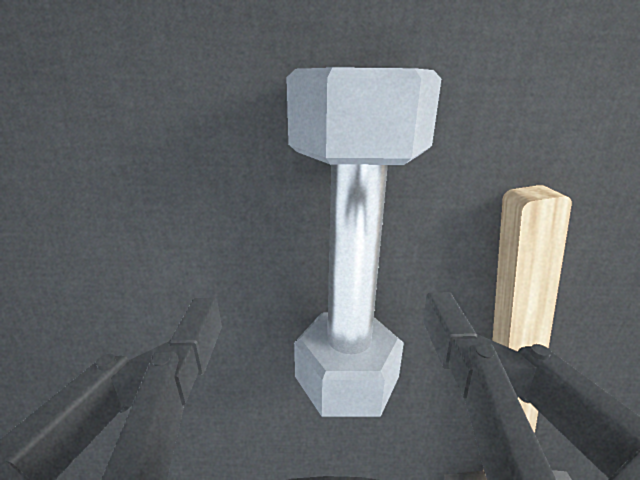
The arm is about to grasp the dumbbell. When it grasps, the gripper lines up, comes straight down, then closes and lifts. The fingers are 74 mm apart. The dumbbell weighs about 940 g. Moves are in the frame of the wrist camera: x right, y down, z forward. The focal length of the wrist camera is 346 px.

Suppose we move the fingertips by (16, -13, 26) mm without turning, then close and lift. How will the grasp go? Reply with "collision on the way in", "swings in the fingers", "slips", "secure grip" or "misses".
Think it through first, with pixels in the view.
Open fingertips: (274, 270) and (443, 266)
Their height above the table: 42 mm
Way in: clear.
Between the pads: nothing. They close 4 mm short of it.
Answer: misses

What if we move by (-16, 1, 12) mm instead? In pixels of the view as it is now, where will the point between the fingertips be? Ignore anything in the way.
(281, 306)

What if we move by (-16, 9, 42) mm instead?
(289, 310)
